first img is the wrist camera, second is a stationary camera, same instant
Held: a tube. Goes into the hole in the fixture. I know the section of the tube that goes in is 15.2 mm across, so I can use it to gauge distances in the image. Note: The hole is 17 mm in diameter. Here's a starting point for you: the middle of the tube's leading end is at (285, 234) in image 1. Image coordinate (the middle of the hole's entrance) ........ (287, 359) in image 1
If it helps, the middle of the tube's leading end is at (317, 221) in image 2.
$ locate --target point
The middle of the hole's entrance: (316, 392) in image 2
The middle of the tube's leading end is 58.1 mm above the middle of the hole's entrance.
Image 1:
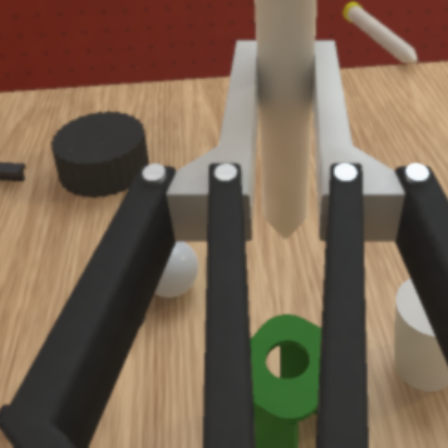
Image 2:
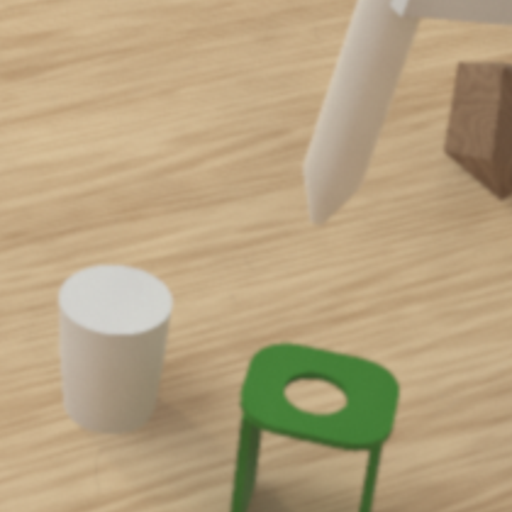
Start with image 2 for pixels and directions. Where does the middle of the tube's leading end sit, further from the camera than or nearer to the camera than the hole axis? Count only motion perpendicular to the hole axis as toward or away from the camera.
Nearer
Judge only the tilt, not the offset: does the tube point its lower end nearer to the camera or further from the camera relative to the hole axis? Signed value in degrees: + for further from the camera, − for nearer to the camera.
-6
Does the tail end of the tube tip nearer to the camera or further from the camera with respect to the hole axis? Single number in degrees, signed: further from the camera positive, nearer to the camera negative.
6
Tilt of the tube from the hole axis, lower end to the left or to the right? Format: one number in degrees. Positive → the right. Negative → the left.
-9
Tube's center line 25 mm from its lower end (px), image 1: (285, 188)
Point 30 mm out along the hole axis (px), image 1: (287, 306)
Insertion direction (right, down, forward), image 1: [0.00, 0.86, 0.51]
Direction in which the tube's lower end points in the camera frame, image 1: [0.00, 0.75, 0.67]
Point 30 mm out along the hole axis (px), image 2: (329, 304)
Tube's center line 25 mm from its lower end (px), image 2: (346, 135)
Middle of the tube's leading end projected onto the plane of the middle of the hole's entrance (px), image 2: (292, 398)
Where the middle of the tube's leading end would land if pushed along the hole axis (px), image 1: (286, 343)
